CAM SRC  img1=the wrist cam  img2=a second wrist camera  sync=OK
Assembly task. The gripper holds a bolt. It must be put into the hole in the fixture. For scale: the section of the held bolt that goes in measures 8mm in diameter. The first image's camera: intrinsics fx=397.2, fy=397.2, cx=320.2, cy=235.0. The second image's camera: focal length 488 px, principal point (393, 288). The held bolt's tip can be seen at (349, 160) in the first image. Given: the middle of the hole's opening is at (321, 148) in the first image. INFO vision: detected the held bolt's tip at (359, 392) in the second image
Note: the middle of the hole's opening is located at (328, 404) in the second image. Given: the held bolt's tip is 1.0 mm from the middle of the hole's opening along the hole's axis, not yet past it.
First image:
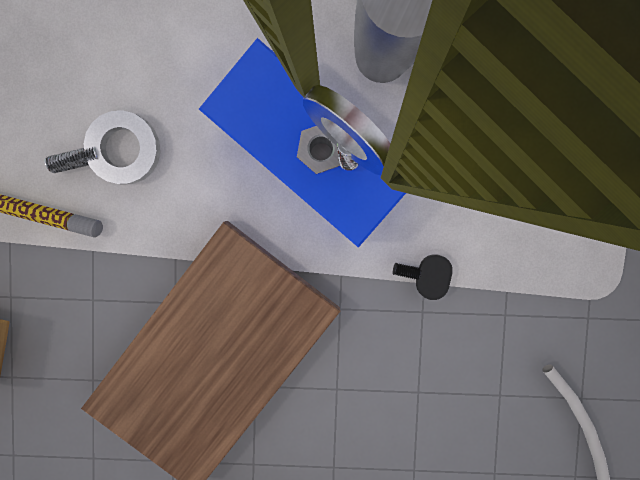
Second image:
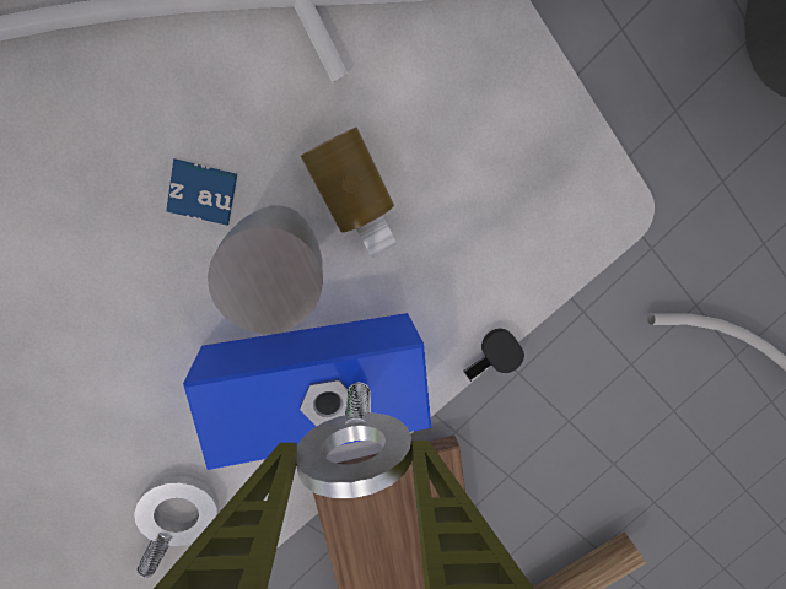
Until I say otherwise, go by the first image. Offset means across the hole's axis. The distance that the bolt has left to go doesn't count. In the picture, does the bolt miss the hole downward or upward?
It misses downward in the picture.
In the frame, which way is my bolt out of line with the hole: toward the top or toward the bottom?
bottom
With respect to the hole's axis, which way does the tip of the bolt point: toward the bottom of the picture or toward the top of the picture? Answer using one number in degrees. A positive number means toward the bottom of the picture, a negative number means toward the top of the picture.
7
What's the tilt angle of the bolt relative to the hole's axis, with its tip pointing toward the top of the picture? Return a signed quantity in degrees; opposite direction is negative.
-7
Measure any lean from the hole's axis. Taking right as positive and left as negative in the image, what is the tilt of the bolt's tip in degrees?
4°
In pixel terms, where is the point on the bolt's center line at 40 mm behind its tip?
(349, 125)
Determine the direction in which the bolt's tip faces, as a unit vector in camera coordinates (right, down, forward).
[0.07, 0.05, 1.00]
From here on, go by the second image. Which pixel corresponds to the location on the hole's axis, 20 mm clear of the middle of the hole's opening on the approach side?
(330, 439)
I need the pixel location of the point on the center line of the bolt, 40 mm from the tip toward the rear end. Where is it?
(353, 465)
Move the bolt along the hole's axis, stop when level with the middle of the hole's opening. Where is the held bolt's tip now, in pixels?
(358, 390)
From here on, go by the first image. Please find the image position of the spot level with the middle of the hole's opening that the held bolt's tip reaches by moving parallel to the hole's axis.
(349, 160)
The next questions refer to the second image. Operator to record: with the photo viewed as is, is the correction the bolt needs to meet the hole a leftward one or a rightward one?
Leftward
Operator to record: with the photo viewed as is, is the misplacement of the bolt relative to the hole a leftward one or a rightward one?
Rightward
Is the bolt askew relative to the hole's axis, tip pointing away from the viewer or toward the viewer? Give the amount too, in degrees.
away, 2 degrees
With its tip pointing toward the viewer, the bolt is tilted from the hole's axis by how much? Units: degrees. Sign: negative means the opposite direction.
-2
